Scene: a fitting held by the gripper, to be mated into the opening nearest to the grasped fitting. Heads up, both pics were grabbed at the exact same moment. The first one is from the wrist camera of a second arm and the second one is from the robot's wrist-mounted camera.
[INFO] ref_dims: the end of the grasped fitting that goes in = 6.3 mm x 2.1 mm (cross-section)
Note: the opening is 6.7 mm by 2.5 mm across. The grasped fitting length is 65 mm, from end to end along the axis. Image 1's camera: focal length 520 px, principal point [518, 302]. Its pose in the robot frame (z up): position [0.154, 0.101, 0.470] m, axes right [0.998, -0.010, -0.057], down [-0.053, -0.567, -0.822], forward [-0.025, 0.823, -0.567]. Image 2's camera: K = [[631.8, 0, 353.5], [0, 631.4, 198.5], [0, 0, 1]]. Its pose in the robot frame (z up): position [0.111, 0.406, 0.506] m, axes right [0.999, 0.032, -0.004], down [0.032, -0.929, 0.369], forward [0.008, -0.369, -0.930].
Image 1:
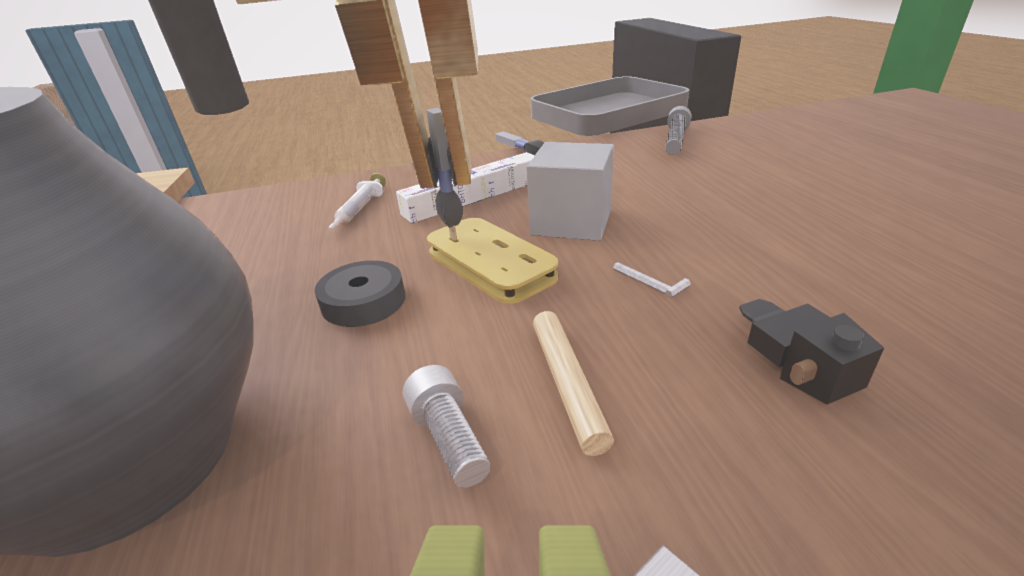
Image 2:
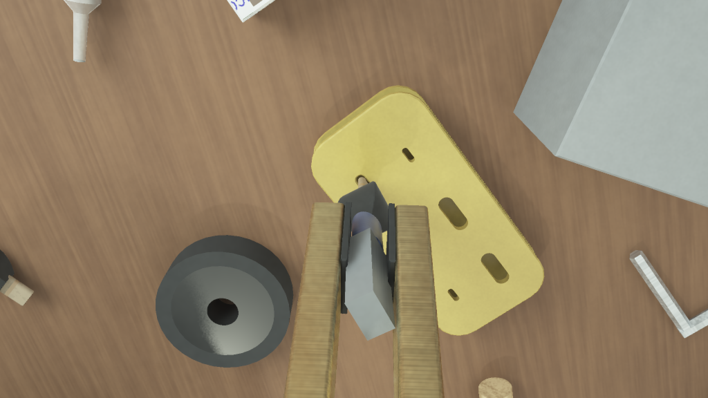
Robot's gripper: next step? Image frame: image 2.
Turn the fitting 9 degrees anticlockwise, as seen from its rear end. Then slide it straight in.

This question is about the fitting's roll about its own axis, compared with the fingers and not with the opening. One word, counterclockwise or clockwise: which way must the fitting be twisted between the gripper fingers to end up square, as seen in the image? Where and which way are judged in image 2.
clockwise

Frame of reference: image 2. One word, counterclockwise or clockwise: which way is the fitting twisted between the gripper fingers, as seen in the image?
counterclockwise
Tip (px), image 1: [453, 238]
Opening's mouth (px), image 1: [453, 239]
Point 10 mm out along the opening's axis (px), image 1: [451, 222]
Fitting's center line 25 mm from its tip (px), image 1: [447, 193]
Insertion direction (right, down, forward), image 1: [0.06, 0.82, 0.57]
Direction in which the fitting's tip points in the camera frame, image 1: [0.06, 0.82, 0.57]
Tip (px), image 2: [365, 186]
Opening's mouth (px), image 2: [365, 185]
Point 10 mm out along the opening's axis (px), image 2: [365, 199]
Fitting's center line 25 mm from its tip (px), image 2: [366, 223]
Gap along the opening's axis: 0.8 mm
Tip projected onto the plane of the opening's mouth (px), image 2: [365, 185]
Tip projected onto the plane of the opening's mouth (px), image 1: [453, 239]
